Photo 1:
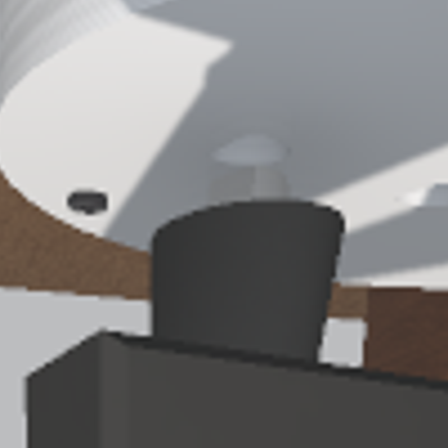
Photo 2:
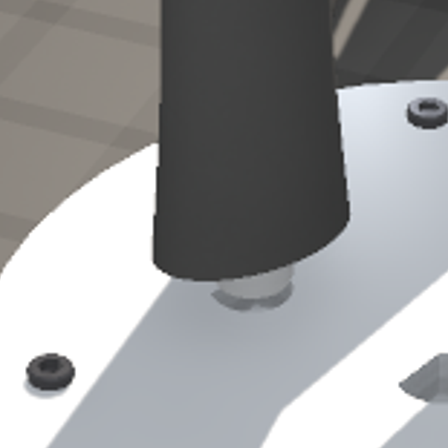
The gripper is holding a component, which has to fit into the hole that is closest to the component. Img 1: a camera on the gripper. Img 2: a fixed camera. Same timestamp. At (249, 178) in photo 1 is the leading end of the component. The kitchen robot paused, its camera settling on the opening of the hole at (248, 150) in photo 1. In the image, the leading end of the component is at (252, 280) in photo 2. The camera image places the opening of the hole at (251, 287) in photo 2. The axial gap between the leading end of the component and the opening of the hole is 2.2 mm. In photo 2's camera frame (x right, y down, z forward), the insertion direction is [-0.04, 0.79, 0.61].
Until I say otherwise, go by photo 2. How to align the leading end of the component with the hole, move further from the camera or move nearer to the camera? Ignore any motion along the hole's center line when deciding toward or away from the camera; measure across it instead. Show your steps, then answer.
Photo 2: tip at (252, 280), hole at (251, 287)
Photo 1: tip at (249, 178), hole at (248, 150)
Let g be the gap along the axis, d the offset away from photo 2's camera, and s the offset to the right in photo 2
s ≈ 0.1 mm
In photo 2 it looks 0.8 mm out along the axis: 0.81 g + 0.58 d = 0.8
In photo 1 it looks 2.5 mm out along the axis: 0.96 g - 0.29 d - 0.03 s = 2.5
Solving: g = 2.1 mm, d = -1.6 mm
=> Further

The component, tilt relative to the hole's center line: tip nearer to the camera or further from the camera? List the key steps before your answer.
If it were straight, the component would be seen about 54° from end-on
It's seen about 60° from end-on
Its tail end leans 60 - 54 = 6° further from the camera, so its tip points nearer to the camera
=> Nearer
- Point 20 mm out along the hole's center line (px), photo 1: (233, 357)
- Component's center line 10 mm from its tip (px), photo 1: (239, 279)
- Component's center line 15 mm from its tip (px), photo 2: (250, 153)
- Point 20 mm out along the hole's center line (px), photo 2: (251, 127)
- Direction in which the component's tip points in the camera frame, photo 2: [-0.02, 0.85, 0.53]
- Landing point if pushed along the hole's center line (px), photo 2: (252, 297)
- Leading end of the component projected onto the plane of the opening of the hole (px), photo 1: (251, 156)
